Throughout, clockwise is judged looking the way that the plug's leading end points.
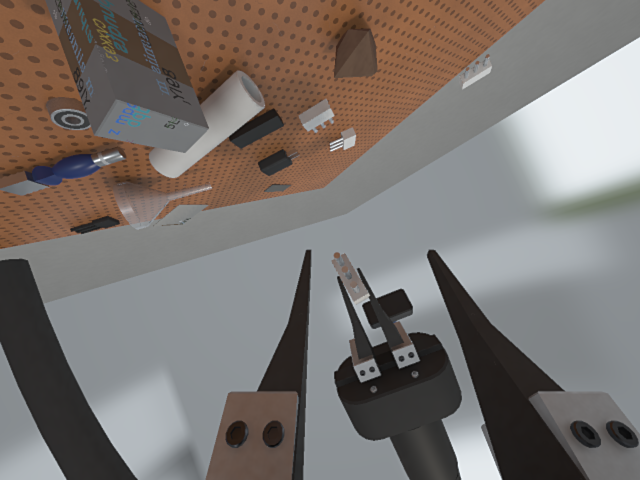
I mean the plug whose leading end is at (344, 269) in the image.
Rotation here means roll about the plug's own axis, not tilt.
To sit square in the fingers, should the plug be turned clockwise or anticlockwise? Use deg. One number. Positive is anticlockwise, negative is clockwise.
7.6
